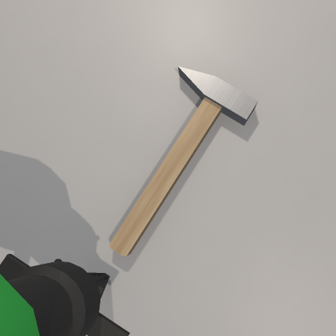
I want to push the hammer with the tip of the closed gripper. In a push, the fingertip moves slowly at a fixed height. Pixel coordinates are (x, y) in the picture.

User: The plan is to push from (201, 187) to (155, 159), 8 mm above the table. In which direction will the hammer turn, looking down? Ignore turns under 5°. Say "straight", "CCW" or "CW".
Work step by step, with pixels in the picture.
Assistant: In the picture, it goes mostly left.
The center of mass is at (215, 105).
The push's line passes below the center of mass.
Pushing left, below the center of mass, turns it clockwise.
Answer: CW
